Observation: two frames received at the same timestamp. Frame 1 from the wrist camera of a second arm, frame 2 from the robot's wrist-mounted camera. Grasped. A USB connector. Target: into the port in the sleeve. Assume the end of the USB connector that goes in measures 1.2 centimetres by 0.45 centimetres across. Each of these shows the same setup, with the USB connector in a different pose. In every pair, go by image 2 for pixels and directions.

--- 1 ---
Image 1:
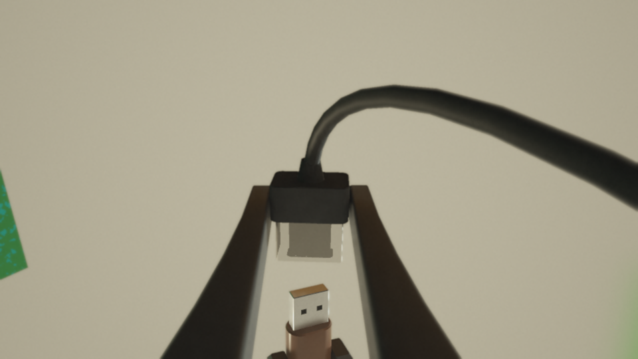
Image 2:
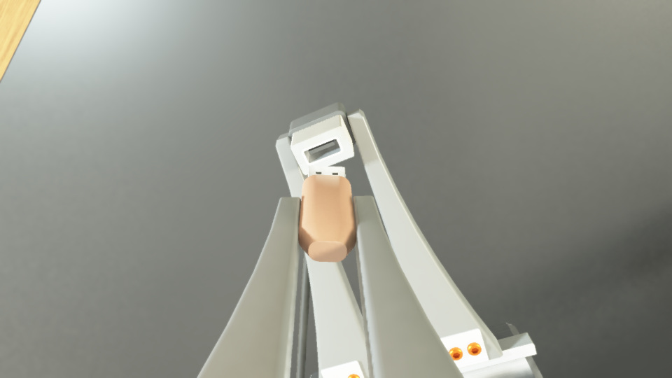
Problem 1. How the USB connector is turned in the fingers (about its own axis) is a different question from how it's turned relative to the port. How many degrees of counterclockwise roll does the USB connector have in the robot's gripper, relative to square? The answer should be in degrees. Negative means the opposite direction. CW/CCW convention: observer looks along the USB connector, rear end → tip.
-4
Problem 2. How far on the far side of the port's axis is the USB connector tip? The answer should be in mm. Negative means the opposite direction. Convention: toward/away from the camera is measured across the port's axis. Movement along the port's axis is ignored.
+2.8
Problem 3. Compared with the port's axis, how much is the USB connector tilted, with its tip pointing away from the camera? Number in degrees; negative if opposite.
0
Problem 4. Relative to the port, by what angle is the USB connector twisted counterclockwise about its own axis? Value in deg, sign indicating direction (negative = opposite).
-26

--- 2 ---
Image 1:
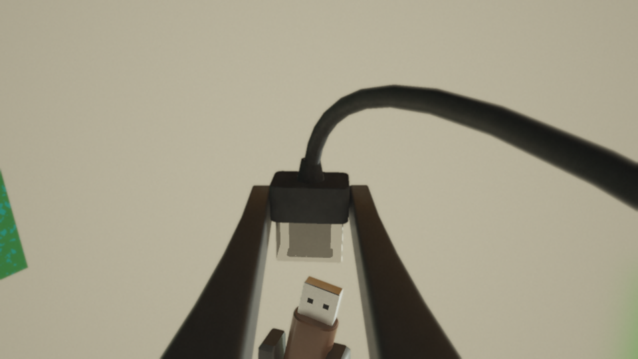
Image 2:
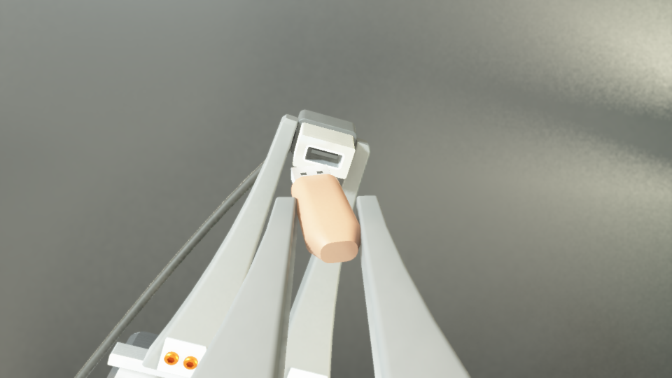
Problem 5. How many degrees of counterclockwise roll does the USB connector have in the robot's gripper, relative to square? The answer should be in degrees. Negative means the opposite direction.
0
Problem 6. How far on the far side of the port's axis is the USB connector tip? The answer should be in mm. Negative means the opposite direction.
+0.9
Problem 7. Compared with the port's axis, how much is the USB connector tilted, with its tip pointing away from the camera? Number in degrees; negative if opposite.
-1
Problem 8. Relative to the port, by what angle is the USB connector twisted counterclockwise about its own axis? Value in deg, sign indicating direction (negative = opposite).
+17

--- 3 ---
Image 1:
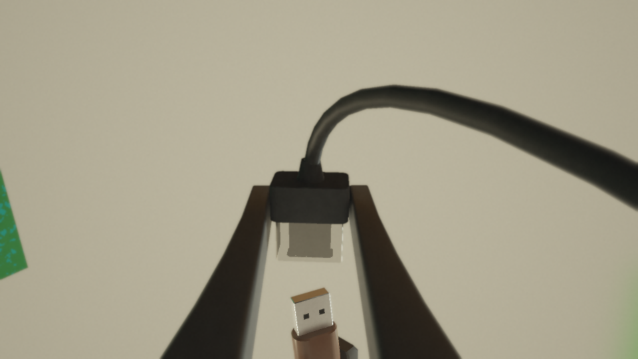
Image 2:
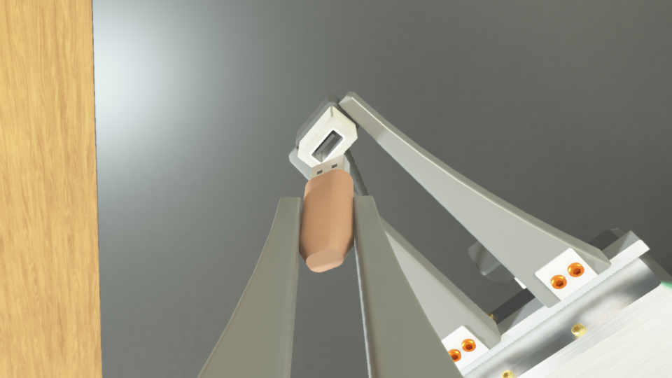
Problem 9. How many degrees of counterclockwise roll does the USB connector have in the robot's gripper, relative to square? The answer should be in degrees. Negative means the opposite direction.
+26
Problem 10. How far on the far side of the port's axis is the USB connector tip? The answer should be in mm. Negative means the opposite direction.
+1.1
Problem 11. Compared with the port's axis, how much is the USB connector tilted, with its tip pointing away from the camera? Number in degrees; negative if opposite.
-7
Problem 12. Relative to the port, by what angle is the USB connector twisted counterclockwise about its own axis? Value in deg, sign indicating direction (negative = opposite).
-24

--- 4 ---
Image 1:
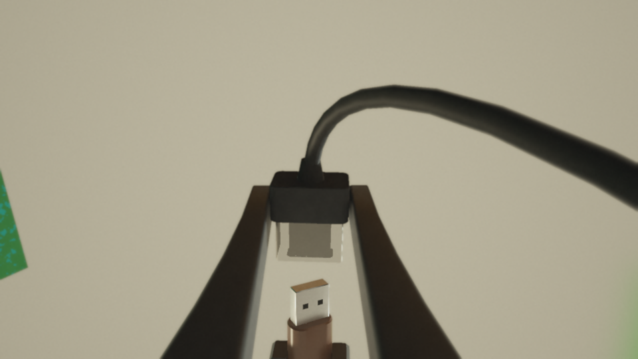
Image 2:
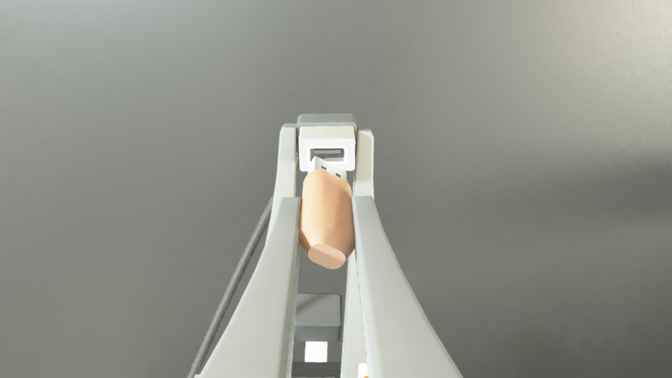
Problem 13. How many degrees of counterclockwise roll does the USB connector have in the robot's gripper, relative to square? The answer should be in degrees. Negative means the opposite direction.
-30
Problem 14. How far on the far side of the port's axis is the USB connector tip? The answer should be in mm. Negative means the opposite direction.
-0.1
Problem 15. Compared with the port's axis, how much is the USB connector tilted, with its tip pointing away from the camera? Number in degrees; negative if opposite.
-3
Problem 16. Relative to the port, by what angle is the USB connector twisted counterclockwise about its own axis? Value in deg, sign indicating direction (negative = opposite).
-30
